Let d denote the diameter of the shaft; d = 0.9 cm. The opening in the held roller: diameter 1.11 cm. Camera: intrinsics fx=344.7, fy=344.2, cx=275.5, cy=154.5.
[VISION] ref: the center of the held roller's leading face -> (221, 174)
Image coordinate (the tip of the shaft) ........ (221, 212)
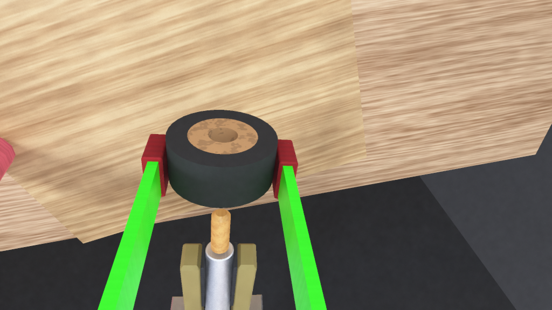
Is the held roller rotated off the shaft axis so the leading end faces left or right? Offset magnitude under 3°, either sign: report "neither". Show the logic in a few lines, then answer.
Leading end at (221, 174)
10 mm back along its center line: (222, 154)
If it were straight, that would be at (222, 154)
The difference has a component of 0.1 px left
At about 2.61 px/mm, that's 0.1 / 2.61 = 0.0 mm
Its back end leans asin(0.0 / 10) = 0° that way
So: neither
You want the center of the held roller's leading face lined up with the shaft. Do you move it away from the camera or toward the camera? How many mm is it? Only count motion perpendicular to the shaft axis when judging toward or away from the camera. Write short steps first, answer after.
Leading end at (221, 174), shaft at (221, 212)
Gap along the axis ≈ 26.8 mm
Pushed straight on, it lands at (220, 221)
Its miss has a component of 8.7 px toward the camera
Scale that way ≈ 1.58 px/mm
Offset = 8.7 / 1.58 = 5.5 mm
So: Away, 5.5 mm
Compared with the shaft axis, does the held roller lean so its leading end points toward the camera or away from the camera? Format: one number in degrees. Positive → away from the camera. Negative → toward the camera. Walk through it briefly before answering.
If it were straight, the held roller would be seen about 52° from end-on
It's seen about 53° from end-on
Its back end leans 53 - 52 = 1° away from the camera, so its leading end points toward the camera
So: -1
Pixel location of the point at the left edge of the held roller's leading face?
(169, 173)
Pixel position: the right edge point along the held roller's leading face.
(272, 175)
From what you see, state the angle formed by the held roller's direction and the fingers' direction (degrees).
91°
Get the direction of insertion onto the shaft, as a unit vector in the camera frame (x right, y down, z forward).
[-0.12, 0.82, 0.56]
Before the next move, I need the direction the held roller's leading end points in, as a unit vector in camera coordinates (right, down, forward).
[-0.11, 0.83, 0.55]
